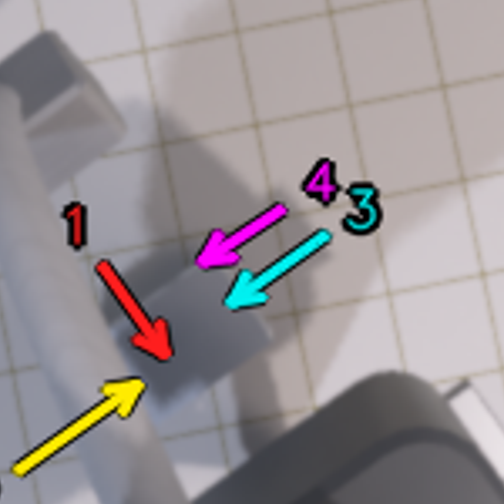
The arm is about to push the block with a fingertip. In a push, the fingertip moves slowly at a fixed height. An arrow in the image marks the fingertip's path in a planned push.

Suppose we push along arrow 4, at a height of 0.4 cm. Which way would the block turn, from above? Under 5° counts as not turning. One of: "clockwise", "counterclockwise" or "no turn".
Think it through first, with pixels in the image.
The push goes from (280, 210) to (203, 261).
In the image, it goes mostly left.
The center of mass is at (182, 338).
The push's line passes above the center of mass.
Pushing left, above the center of mass, turns it counterclockwise.
Answer: counterclockwise
